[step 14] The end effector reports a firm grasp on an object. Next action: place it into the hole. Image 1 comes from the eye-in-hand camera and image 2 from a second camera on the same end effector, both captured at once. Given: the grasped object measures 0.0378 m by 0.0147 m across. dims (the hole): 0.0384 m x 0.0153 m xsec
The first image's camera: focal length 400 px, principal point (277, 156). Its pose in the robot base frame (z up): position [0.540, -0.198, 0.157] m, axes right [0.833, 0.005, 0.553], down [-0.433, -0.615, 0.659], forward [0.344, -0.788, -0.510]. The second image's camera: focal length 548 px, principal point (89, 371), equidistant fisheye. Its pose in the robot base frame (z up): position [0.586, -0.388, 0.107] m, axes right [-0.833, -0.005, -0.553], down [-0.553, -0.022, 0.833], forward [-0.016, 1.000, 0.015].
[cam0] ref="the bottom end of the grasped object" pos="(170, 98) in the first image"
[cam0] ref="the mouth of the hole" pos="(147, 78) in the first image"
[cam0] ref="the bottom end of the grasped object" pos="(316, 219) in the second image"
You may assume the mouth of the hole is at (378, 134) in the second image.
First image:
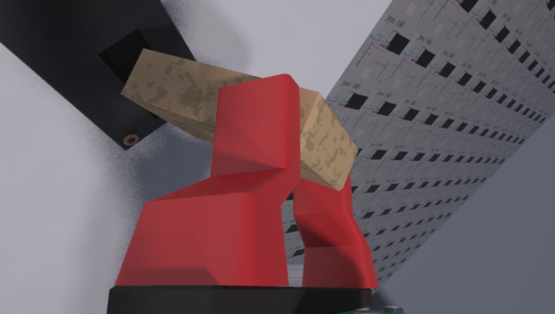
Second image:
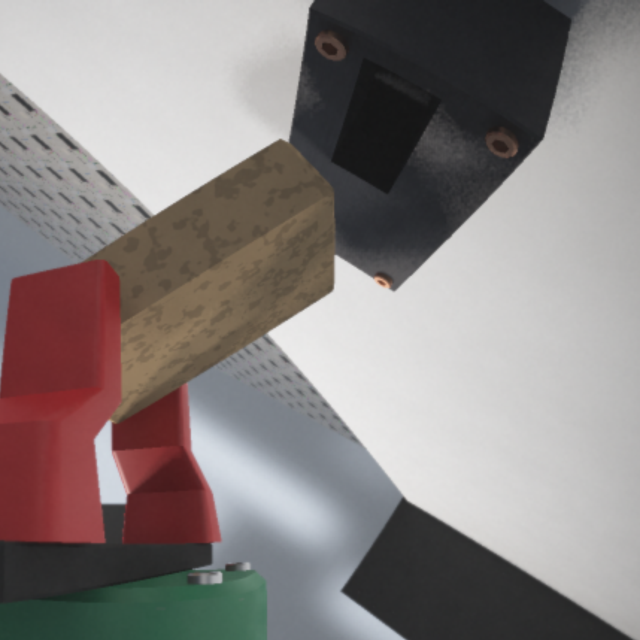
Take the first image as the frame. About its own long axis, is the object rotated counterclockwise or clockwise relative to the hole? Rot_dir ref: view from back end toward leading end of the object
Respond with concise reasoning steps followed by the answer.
Across its leading end, its midline runs from (162, 115) to (178, 81)
Matched to the hole, that would run from (159, 112) to (181, 83)
So it's rolled about 14° counterclockwise
So: counterclockwise
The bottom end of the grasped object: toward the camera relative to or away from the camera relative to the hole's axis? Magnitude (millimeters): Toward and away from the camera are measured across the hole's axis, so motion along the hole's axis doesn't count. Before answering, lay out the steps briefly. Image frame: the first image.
The first image: leading end at (170, 98), hole at (147, 78)
The second image: leading end at (316, 219), hole at (378, 134)
Let g be the gap along the axis, d the offset away from the first image's camera, and s the offset to the right in the first image
s ≈ 2.7 mm
In the first image it looks 8.8 mm out along the axis: 0.64 g + 0.77 d - 0.01 s = 8.8
In the second image it looks 21.2 mm out along the axis: 0.81 g - 0.59 d = 21.2
Solving: g = 21.5 mm, d = -6.4 mm
So: 6.4 mm toward
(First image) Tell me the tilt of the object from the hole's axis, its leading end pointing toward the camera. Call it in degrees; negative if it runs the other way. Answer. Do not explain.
-6
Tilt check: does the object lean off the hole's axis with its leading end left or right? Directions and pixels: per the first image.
left
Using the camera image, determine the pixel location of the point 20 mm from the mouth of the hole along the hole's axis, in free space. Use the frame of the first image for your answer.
(170, 111)
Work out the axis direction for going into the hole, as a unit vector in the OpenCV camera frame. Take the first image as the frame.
[-0.55, -0.66, 0.51]
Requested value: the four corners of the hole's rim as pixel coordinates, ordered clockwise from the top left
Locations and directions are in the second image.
(363, 57), (442, 99), (387, 194), (330, 161)
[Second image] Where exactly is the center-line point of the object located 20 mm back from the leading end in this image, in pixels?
(233, 271)
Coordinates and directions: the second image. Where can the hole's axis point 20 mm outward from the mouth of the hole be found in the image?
(338, 208)
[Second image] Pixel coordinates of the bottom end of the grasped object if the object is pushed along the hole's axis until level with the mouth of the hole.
(359, 143)
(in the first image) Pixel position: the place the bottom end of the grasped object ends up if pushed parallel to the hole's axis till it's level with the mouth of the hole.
(145, 62)
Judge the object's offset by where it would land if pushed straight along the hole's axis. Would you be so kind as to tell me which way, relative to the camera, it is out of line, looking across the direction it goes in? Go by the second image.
Away from the camera
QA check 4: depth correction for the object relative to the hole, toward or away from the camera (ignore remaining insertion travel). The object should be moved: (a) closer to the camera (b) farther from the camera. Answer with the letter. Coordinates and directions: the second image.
a
